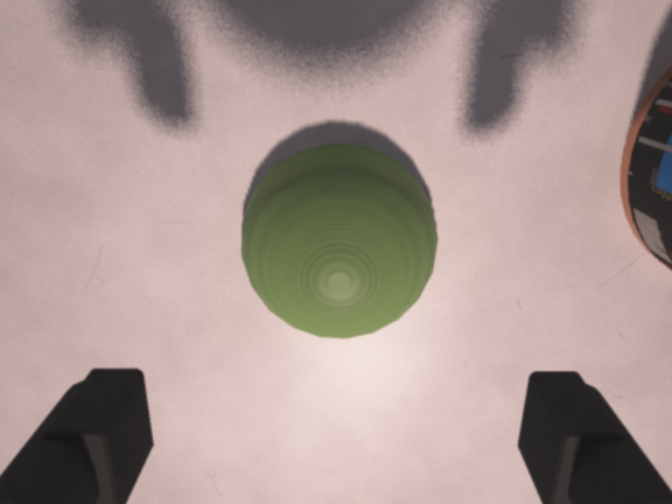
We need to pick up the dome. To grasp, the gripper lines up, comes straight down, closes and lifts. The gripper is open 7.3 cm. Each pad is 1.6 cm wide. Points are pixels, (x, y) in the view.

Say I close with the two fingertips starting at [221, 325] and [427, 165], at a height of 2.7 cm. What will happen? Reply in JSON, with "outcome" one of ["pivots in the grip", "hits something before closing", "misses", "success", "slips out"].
{"outcome": "slips out"}
